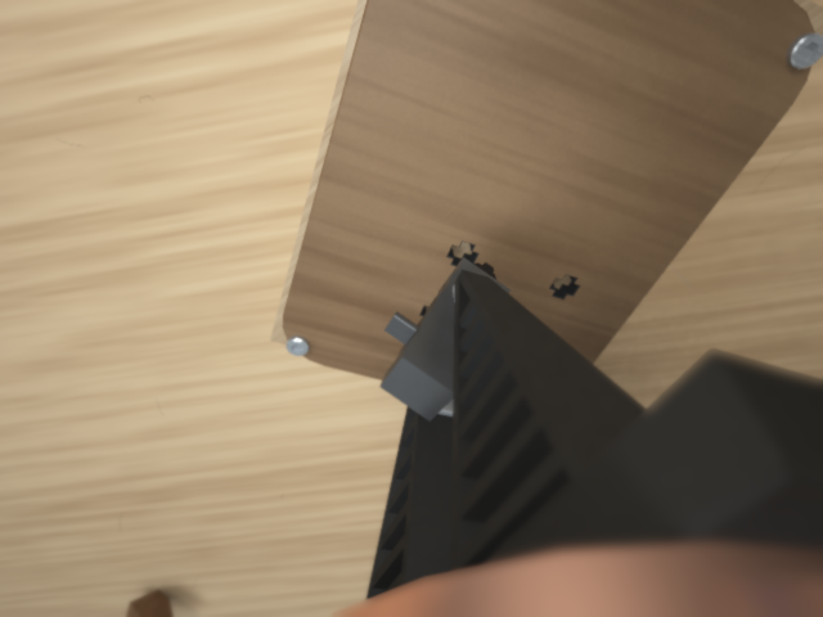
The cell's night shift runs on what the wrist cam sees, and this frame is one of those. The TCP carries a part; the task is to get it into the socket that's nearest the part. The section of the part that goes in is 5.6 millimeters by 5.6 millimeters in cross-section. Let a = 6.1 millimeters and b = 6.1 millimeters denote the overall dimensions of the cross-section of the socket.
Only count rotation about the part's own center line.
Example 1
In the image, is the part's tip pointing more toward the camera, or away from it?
Away
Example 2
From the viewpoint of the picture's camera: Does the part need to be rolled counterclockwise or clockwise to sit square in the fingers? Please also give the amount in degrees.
Counterclockwise, 7 degrees
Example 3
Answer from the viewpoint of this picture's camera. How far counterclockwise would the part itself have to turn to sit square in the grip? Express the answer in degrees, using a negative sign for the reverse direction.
7
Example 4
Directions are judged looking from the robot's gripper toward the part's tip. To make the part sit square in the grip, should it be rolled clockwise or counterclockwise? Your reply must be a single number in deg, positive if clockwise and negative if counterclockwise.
-7
